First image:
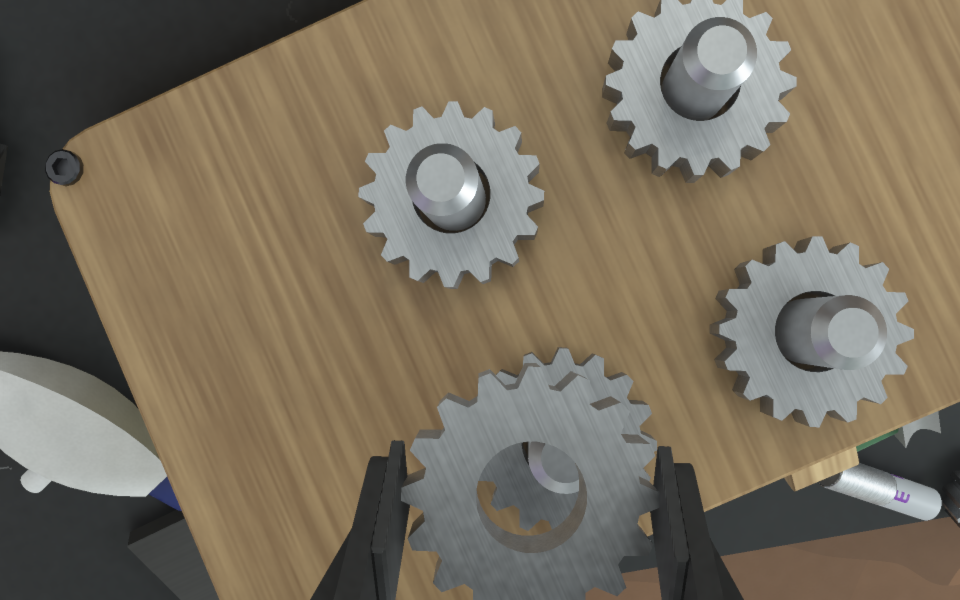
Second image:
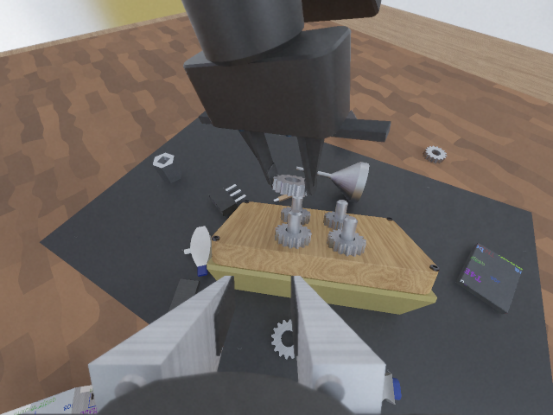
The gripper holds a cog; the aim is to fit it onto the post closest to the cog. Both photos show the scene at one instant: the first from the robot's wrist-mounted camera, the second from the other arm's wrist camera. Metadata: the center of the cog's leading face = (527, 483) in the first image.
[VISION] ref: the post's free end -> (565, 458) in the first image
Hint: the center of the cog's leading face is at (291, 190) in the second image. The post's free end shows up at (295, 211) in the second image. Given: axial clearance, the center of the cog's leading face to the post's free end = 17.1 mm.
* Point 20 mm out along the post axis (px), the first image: (571, 480)
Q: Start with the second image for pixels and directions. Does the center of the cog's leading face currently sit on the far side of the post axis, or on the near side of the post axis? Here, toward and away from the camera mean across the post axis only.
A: Far side
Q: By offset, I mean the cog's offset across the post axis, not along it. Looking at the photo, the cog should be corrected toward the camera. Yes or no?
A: Yes
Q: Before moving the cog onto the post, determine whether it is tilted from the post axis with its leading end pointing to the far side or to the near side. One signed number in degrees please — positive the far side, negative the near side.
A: 2
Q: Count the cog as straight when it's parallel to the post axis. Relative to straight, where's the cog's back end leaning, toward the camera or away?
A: It's leaning toward the camera.
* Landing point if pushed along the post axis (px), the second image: (289, 209)
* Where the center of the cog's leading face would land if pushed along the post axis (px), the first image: (528, 464)
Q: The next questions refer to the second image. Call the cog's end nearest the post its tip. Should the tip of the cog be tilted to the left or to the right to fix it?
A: The tip should be tilted to the right.
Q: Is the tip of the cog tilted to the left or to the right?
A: The tip is tilted to the left.
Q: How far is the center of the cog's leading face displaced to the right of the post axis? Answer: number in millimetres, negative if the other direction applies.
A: -5
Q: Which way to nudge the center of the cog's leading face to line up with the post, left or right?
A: Right
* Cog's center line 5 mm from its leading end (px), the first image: (529, 490)
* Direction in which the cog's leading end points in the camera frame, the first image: [0.00, 0.02, 1.00]
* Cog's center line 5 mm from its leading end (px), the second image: (292, 184)
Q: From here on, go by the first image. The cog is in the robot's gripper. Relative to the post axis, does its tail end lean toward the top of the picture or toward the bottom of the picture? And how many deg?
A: 0°
